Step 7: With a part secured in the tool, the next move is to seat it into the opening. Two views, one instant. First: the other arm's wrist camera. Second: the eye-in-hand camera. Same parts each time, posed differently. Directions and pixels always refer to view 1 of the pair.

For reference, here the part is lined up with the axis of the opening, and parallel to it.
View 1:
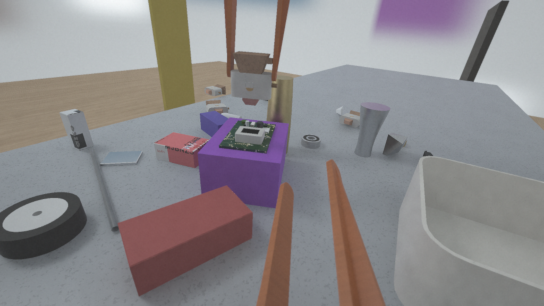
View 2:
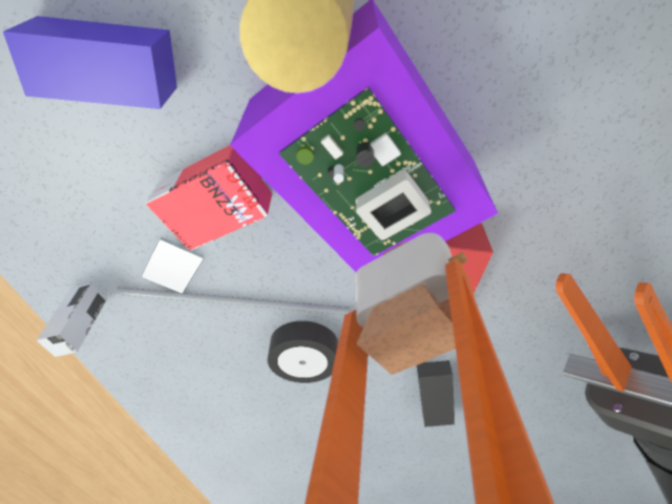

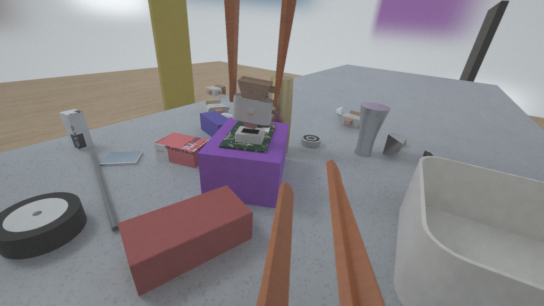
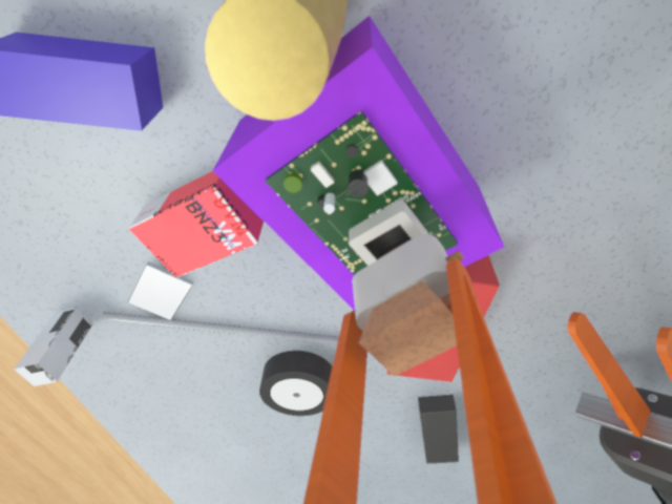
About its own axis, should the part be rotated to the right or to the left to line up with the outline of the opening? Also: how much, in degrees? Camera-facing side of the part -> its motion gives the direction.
0°
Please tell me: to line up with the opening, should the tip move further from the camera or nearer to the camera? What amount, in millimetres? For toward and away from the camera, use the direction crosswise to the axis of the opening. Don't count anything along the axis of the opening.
2.5 mm further
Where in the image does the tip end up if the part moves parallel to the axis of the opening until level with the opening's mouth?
(250, 132)

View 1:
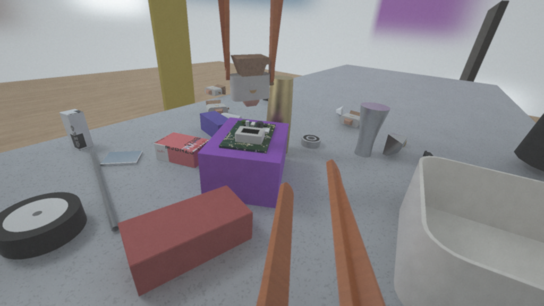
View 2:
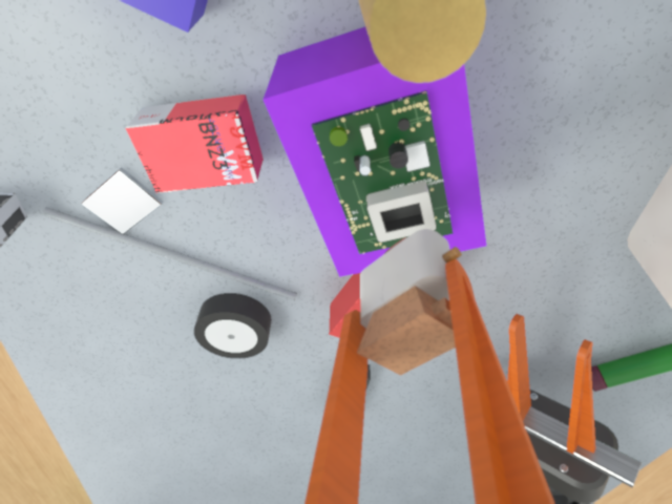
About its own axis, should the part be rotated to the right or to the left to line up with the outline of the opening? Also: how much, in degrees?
32° left
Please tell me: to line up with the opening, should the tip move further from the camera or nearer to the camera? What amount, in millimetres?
5.1 mm nearer
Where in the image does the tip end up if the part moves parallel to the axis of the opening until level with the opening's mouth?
(249, 129)

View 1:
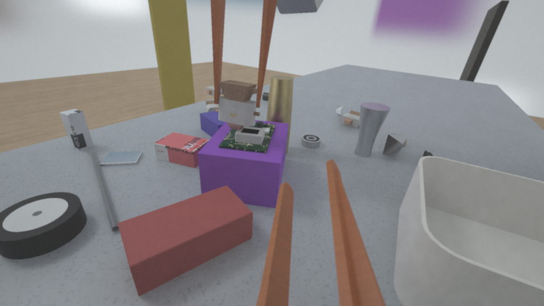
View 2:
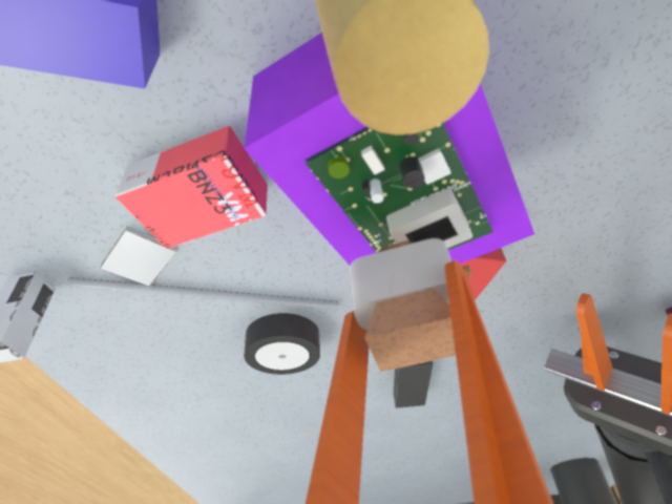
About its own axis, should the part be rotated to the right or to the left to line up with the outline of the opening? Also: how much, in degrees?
13° right
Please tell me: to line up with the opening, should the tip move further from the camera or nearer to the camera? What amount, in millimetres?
4.0 mm nearer
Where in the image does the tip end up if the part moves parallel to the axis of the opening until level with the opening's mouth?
(236, 129)

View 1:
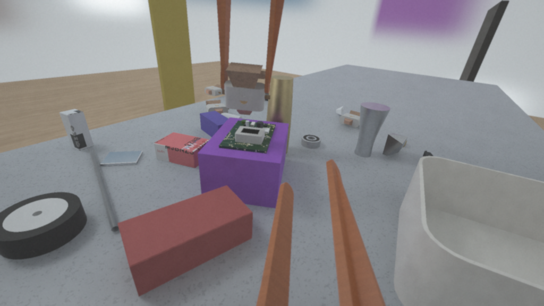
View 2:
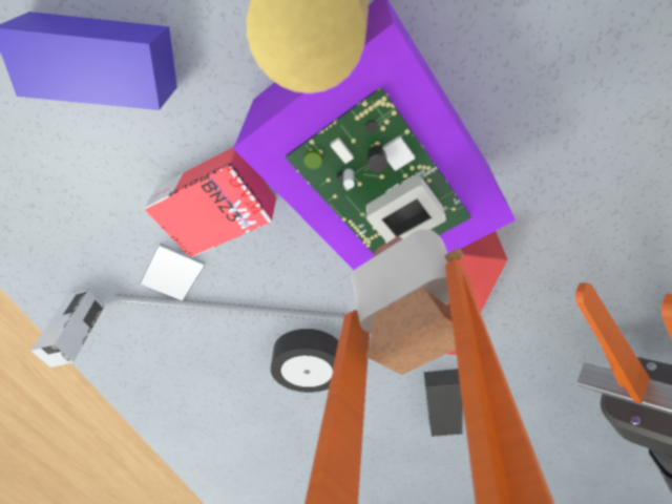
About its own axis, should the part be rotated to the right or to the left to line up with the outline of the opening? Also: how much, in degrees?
4° left
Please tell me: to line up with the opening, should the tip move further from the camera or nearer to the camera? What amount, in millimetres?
4.7 mm nearer
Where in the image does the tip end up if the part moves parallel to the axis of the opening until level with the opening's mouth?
(245, 129)
